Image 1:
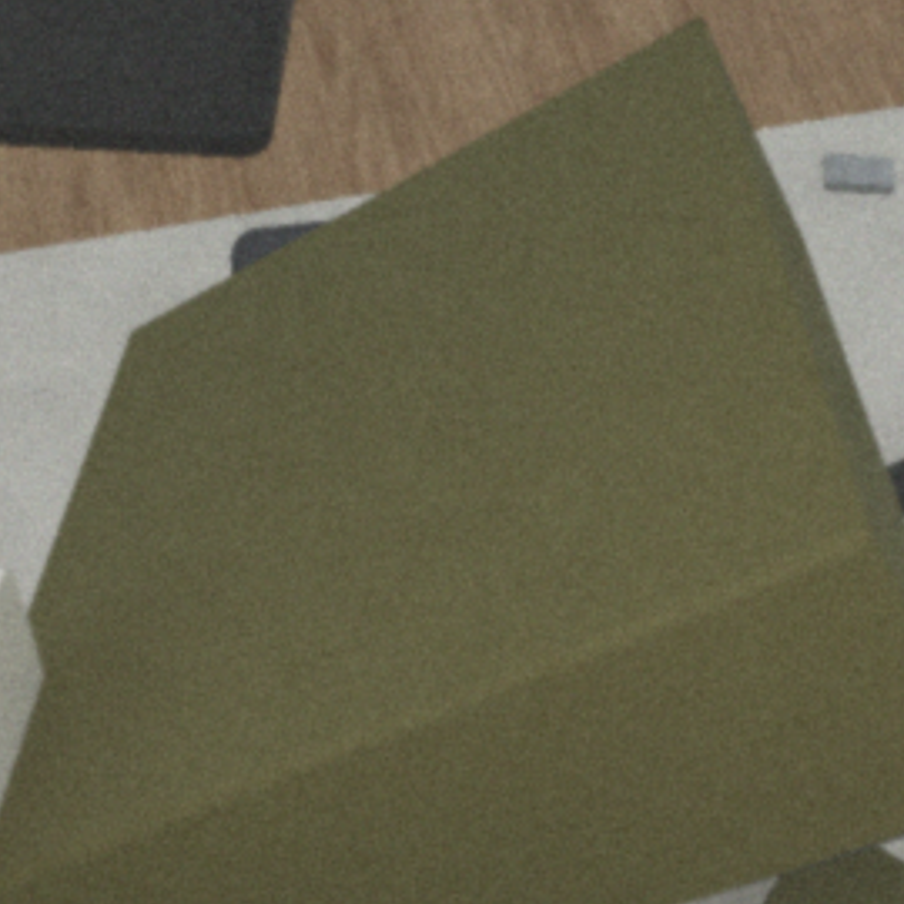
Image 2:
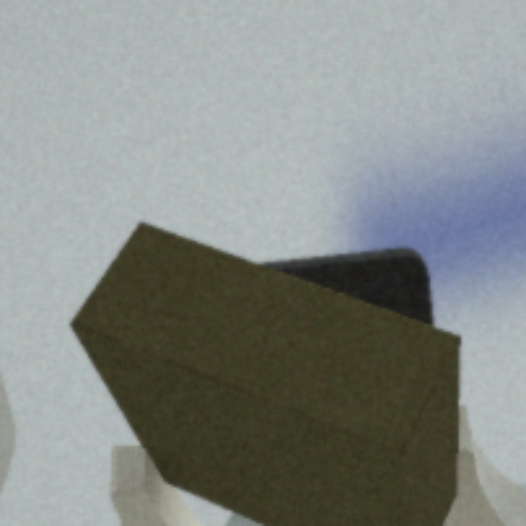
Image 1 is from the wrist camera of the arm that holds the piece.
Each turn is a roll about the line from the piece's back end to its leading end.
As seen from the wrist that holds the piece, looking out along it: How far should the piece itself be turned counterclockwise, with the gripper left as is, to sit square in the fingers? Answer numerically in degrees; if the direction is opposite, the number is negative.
-31

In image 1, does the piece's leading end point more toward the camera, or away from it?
away

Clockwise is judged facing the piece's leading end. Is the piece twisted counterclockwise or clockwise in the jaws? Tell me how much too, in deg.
clockwise, 31°
